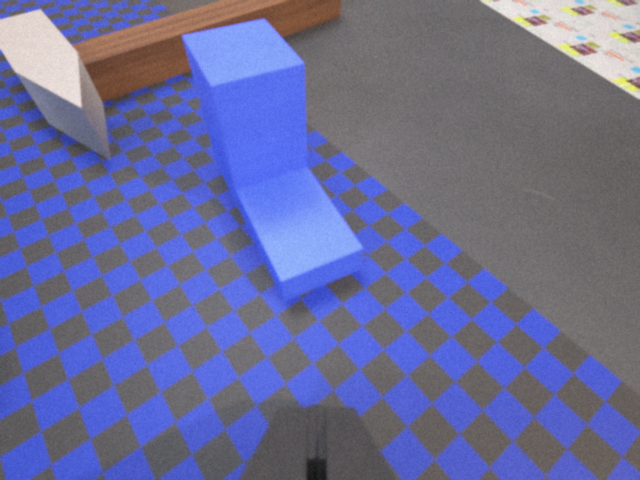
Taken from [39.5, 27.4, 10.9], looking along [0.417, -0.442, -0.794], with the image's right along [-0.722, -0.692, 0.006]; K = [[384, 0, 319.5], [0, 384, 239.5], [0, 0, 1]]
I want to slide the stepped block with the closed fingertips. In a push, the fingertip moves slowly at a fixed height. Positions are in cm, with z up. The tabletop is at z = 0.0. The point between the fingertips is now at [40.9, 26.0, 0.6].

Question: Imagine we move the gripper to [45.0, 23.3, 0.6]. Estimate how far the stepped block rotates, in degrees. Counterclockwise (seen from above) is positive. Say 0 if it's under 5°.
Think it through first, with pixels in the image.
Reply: The push goes from [316, 430] to [283, 266].
In the image, it goes mostly up.
The center of mass is at [262, 146]. Projected to the push's height, it's at [266, 177].
The push's line passes through the center of mass.
Pushing up, through the center of mass, slides it with almost no turn.
Answer: 0

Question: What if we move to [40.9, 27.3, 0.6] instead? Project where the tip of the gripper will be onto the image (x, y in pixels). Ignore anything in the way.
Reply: [276, 476]
